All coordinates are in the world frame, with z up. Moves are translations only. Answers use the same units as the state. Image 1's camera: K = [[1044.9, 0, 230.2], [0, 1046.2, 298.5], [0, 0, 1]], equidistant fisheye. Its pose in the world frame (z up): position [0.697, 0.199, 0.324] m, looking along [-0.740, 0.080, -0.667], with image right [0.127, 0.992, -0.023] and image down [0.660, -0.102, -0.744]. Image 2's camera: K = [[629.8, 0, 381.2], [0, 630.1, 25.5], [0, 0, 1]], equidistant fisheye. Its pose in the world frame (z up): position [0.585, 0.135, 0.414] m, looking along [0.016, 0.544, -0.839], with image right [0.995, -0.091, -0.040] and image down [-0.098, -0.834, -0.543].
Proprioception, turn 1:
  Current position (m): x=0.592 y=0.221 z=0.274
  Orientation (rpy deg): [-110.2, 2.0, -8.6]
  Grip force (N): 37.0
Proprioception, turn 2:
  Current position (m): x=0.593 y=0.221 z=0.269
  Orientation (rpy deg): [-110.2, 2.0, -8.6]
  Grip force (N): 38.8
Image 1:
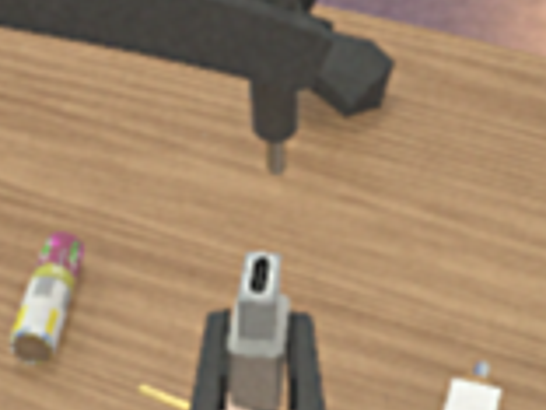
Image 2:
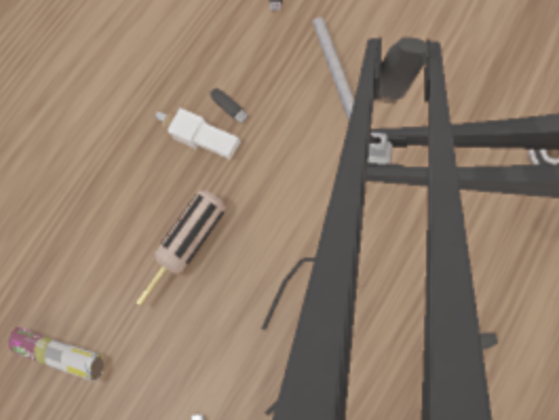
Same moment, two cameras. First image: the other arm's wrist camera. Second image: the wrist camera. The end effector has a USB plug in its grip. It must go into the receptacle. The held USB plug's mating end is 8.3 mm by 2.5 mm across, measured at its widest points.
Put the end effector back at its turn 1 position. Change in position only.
x=-0.001 y=0.000 z=0.005
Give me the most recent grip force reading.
38.8 N
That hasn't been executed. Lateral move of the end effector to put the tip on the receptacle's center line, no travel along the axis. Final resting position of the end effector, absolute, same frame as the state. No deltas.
x=0.587 y=0.220 z=0.269
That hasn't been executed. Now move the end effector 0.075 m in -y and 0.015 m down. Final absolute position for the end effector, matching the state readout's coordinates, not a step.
x=0.593 y=0.146 z=0.254
